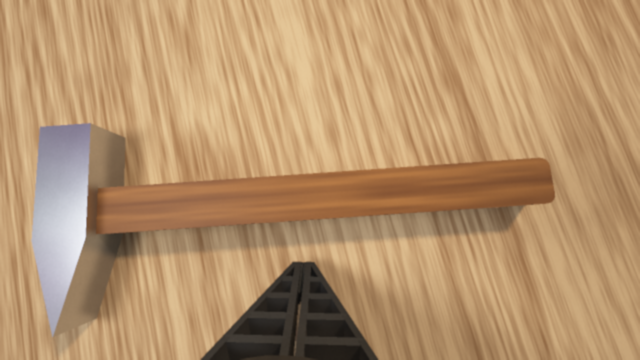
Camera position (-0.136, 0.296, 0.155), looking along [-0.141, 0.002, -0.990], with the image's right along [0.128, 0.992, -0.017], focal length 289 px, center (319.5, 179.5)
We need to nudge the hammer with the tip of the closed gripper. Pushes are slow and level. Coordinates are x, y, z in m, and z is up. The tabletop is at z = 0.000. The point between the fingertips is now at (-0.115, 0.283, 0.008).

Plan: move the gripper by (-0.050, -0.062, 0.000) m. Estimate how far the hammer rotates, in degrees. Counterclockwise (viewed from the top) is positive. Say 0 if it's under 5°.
29

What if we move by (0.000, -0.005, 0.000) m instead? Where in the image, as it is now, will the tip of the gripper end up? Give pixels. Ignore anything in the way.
(294, 268)
